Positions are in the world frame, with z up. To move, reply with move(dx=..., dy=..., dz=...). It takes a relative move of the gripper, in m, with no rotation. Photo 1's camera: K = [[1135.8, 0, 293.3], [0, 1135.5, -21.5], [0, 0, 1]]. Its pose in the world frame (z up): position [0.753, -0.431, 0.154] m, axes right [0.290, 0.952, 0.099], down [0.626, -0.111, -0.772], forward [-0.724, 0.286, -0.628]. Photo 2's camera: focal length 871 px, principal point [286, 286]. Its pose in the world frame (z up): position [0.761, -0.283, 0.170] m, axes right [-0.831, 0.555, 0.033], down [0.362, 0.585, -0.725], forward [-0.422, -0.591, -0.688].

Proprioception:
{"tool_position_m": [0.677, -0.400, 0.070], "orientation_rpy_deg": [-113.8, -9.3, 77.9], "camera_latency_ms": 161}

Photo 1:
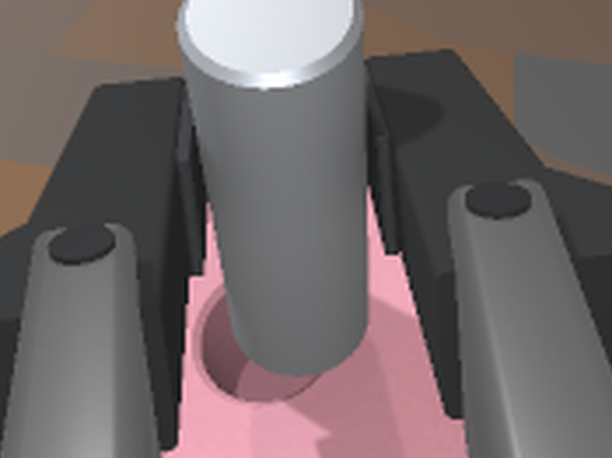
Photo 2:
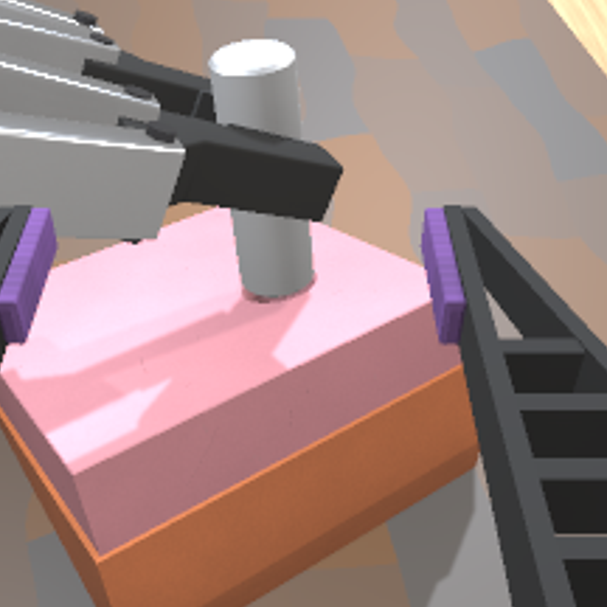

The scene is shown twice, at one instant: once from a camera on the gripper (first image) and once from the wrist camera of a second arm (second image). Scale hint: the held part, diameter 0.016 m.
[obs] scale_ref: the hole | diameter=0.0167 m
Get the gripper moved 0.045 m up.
move(dx=0.000, dy=0.000, dz=0.045)
